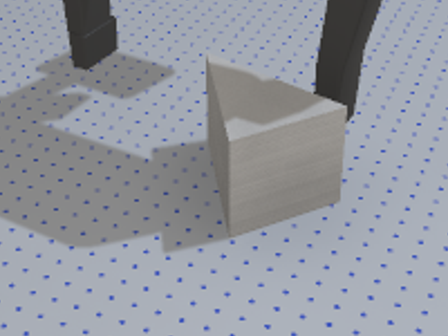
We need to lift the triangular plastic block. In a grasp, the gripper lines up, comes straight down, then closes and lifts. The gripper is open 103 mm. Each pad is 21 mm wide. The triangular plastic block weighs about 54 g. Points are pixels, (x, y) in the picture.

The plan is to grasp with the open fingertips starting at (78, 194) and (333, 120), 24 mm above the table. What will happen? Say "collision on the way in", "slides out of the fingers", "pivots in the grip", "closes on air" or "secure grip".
secure grip
